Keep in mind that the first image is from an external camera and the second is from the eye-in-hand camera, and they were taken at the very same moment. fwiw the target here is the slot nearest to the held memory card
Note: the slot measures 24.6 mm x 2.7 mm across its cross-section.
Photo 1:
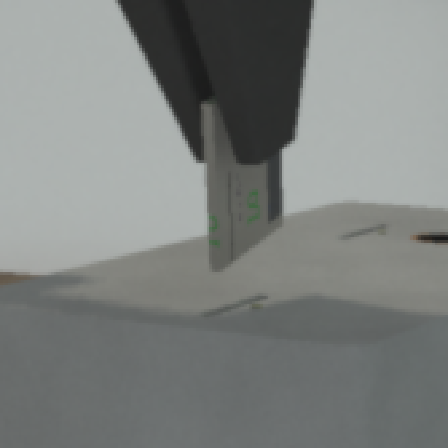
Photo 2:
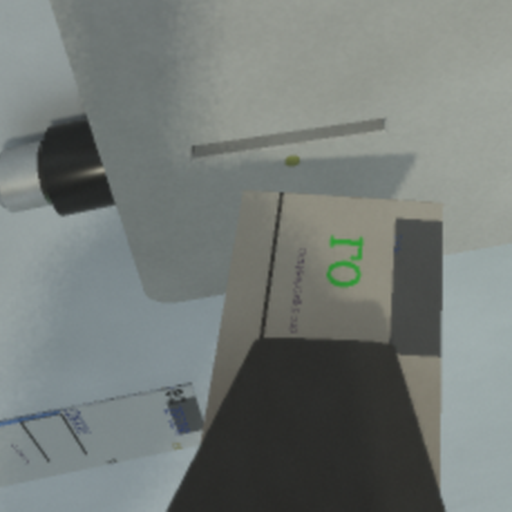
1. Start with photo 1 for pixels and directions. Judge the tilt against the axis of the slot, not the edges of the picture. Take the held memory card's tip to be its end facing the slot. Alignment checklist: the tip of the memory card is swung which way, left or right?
right
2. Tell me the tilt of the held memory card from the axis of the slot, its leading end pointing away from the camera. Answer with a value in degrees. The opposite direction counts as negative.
15
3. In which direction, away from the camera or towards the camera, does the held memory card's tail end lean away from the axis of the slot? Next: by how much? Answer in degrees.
15 degrees towards
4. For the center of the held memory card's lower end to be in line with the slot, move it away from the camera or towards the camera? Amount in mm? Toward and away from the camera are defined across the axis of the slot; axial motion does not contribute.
4.6 mm towards
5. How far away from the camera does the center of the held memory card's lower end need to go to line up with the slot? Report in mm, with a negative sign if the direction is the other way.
-4.6
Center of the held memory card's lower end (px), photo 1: (247, 247)
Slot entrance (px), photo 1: (235, 305)
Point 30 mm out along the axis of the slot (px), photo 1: (234, 141)
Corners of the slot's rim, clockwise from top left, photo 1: (194, 315), (261, 294), (274, 295), (207, 316)
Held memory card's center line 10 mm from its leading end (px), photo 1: (245, 197)
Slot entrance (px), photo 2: (290, 139)
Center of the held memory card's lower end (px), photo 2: (343, 199)
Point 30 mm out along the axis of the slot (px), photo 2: (326, 374)
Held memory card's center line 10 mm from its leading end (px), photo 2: (336, 280)
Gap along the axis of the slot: 10.0 mm
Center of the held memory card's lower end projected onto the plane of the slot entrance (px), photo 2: (330, 132)
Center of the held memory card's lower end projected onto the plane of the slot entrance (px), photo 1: (247, 300)
